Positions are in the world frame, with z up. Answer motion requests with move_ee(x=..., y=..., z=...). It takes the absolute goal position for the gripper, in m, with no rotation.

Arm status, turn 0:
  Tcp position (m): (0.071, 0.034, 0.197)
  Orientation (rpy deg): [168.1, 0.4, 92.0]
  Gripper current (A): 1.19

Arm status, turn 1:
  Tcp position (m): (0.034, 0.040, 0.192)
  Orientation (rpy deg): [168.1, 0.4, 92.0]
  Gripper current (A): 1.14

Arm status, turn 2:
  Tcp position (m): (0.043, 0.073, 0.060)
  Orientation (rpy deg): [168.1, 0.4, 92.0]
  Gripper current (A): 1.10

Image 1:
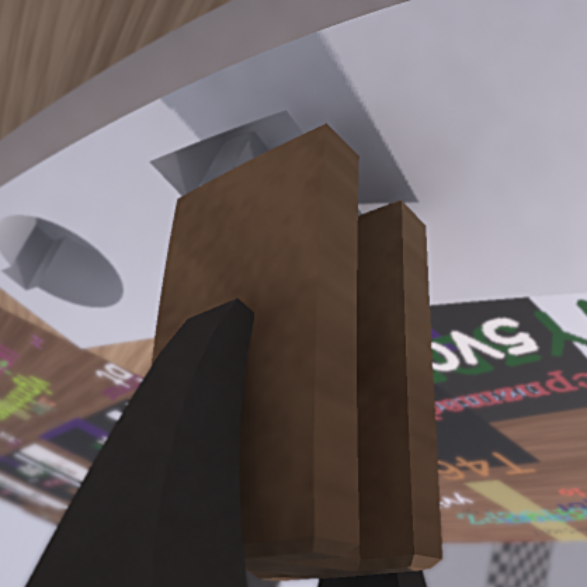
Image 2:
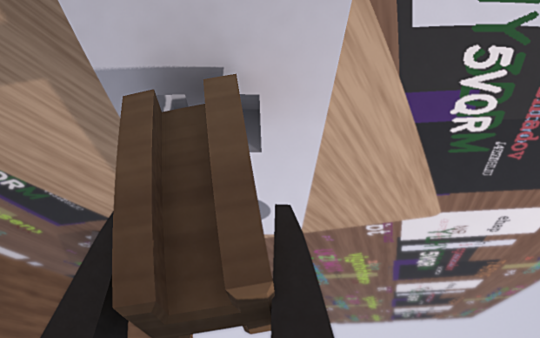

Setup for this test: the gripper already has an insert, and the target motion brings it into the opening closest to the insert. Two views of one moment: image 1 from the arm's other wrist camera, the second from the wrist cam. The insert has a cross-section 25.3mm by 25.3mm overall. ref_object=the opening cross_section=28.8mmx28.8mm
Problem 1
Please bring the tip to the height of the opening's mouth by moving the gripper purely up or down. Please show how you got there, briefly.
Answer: Now at (0.043, 0.073, 0.060)
Move by (0.000, 0.000, -0.006)
x: 0.043 + 0.000 = 0.043
y: 0.073 + 0.000 = 0.073
z: 0.060 - 0.006 = 0.054
Final answer: move_ee(x=0.043, y=0.073, z=0.054)
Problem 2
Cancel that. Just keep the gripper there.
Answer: move_ee(x=0.043, y=0.073, z=0.060)
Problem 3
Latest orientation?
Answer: [168.1, 0.4, 92.0]
